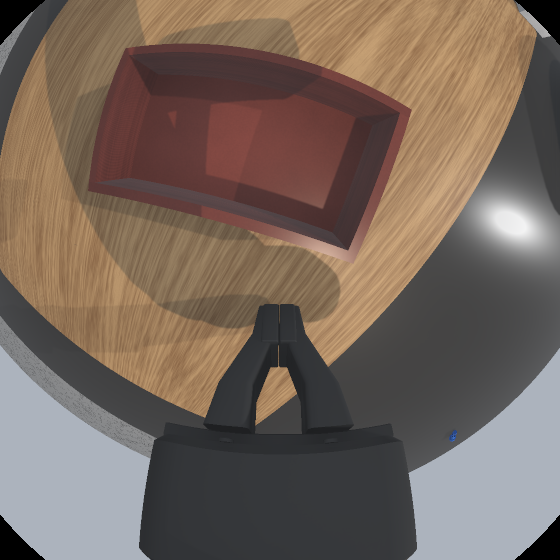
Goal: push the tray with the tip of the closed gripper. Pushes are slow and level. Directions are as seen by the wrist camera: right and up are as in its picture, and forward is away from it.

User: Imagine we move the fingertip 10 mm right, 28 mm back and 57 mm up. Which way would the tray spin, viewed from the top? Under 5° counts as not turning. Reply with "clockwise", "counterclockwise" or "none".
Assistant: counterclockwise

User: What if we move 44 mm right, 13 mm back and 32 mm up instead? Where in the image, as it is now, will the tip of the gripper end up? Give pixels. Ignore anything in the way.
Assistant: (367, 256)

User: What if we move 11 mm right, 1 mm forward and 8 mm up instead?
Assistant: (300, 304)

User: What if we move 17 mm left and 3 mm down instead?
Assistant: (246, 325)
